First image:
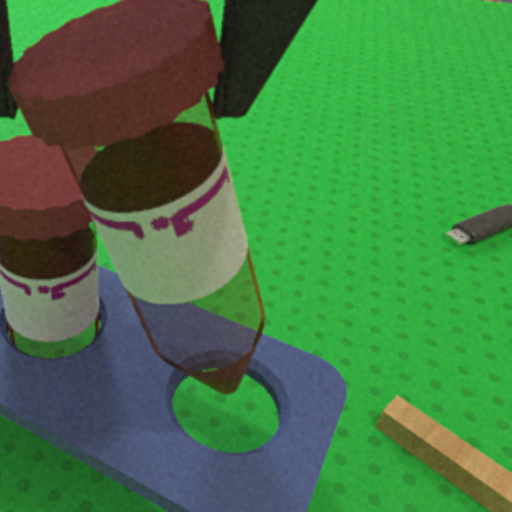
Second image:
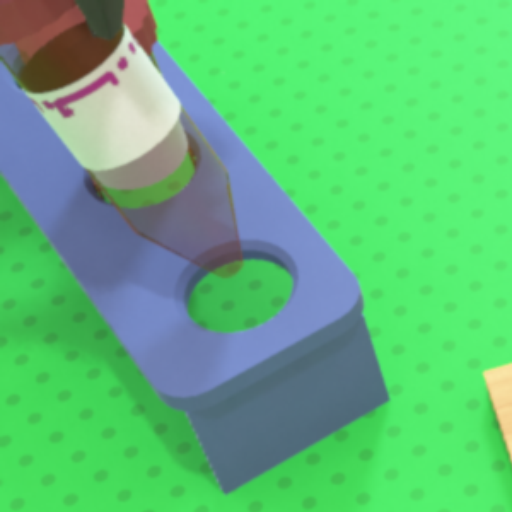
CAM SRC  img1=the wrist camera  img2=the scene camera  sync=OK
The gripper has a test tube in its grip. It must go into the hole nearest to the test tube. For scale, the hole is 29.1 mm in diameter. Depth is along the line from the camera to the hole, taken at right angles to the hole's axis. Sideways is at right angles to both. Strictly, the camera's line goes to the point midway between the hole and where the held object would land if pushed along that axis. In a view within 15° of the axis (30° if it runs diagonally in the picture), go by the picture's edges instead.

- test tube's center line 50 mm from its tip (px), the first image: (179, 247)
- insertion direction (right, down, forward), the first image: [0.00, 0.78, 0.63]
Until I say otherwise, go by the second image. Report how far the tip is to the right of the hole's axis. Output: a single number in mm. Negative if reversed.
0
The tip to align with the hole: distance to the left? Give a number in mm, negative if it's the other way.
0
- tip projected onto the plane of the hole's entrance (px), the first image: (224, 395)
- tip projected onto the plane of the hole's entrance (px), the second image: (236, 282)
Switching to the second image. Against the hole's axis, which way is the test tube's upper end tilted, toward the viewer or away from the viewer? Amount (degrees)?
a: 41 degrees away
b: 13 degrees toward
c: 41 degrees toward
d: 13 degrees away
d
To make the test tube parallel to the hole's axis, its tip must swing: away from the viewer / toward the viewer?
away
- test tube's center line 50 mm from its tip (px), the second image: (125, 125)
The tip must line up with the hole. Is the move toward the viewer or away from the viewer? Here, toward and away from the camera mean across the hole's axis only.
toward
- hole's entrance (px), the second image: (236, 285)
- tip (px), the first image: (227, 382)
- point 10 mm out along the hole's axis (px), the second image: (226, 260)
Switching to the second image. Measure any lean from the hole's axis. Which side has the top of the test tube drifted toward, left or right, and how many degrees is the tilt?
Left, 13°
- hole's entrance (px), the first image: (227, 398)
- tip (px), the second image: (231, 268)
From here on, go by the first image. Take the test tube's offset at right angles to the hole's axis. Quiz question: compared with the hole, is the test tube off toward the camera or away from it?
Away from it
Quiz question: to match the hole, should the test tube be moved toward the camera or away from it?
Toward it
